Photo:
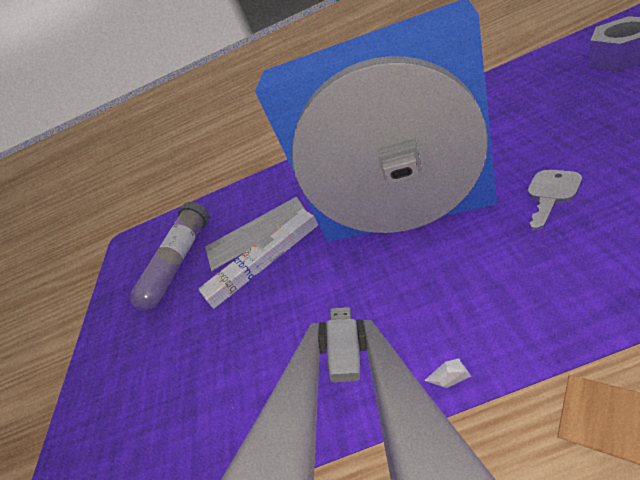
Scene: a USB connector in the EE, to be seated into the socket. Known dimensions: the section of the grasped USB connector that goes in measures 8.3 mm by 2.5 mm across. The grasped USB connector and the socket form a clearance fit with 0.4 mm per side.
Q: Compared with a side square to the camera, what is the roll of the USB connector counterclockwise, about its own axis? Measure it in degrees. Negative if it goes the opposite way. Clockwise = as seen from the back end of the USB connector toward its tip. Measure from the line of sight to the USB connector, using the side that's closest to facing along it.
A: 0.0
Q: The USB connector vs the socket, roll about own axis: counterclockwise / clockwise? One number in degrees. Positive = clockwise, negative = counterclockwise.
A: 16.1
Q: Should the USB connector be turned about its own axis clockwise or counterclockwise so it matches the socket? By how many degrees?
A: 16.1° counterclockwise
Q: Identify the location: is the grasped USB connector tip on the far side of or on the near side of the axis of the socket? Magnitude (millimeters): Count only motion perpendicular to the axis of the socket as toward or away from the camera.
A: 10.0 mm to the far side
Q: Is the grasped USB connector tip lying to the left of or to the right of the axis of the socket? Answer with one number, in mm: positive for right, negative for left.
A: -28.9
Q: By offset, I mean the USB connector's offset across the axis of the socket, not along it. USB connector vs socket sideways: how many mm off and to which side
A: 28.9 mm, left
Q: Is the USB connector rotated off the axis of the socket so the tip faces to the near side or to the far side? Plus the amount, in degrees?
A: 0.0°
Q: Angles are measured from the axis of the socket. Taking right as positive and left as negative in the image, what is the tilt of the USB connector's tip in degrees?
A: -5.1°
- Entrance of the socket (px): [401, 173]
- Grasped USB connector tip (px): [340, 309]
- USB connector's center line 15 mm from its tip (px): [342, 341]
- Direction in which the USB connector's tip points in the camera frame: [-0.03, -0.69, 0.72]
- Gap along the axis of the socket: 76.7 mm
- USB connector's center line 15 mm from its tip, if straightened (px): [338, 342]
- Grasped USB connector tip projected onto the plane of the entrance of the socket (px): [345, 192]
